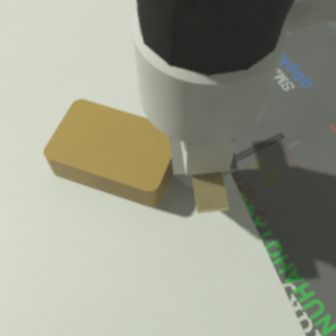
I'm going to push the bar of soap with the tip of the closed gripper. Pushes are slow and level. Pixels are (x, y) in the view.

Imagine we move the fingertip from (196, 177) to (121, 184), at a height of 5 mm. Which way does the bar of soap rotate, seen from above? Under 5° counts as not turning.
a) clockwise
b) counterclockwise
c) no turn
a

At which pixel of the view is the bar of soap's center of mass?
(115, 151)

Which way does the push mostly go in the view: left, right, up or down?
left
